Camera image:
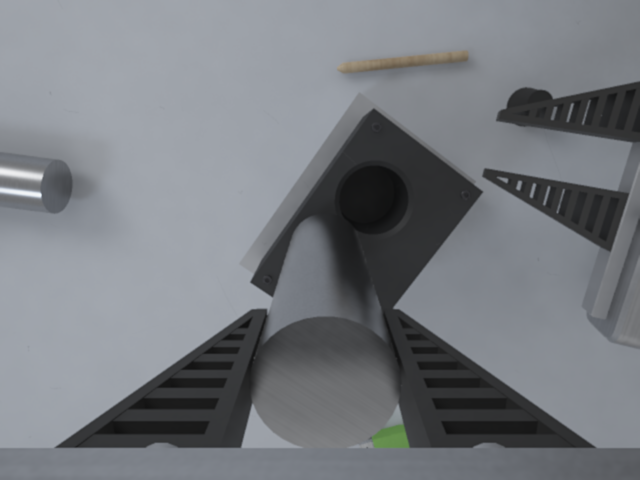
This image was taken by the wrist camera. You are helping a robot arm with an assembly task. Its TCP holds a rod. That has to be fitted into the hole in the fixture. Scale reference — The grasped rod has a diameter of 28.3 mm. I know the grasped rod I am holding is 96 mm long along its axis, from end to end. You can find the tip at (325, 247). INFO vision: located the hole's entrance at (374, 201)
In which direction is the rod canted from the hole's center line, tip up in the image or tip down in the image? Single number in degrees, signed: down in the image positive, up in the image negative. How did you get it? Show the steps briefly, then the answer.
Tip at (325, 247)
50 mm back along its center line: (325, 293)
If it were straight, that would be at (329, 283)
The difference has a component of 10.0 px down in the image
At about 3.32 px/mm, that's 10.0 / 3.32 = 3.0 mm
Its rear end leans asin(3.0 / 50) = 3° that way, so its tip points up in the image
Answer: -3
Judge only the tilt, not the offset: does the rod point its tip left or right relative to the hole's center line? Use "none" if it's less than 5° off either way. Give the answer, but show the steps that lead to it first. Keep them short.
Tip at (325, 247)
50 mm back along its center line: (325, 293)
If it were straight, that would be at (329, 283)
The difference has a component of 4.2 px left
At about 3.46 px/mm, that's 4.2 / 3.46 = 1.2 mm
Its rear end leans asin(1.2 / 50) = 1° that way, so its tip points right
Answer: none
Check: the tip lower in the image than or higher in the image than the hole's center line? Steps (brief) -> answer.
Tip at (325, 247), hole at (374, 201)
Gap along the axis ≈ 9.4 mm
Pushed straight in, it lands at (324, 243)
Its miss has a component of 42.0 px down in the image
Scale that way ≈ 2.35 px/mm
Offset = 42.0 / 2.35 = 17.9 mm
Answer: Lower
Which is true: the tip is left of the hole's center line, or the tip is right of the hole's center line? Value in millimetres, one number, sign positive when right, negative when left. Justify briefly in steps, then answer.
Tip at (325, 247), hole at (374, 201)
Gap along the axis ≈ 9.4 mm
Pushed straight in, it lands at (324, 243)
Its miss has a component of 49.2 px left
Scale that way ≈ 2.37 px/mm
Offset = 49.2 / 2.37 = 20.8 mm
Answer: -20.8
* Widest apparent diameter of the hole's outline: 71 px
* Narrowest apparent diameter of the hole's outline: 69 px
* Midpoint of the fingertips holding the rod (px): (325, 324)
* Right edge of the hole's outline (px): (409, 200)
